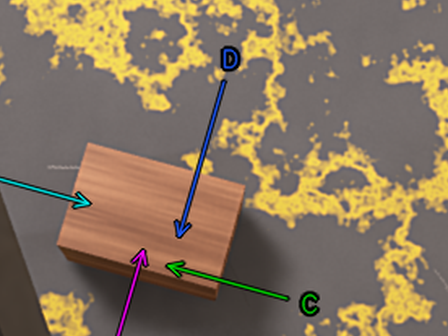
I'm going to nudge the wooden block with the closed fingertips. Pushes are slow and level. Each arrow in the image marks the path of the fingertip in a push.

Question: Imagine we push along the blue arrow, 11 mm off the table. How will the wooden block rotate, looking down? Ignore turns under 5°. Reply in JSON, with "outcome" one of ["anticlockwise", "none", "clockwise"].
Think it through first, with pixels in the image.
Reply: The push goes from (224, 81) to (179, 235).
In the image, it goes mostly down.
The center of mass is at (153, 224).
The push's line passes right of the center of mass.
Pushing down, right of the center of mass, turns it clockwise.
Answer: {"outcome": "clockwise"}
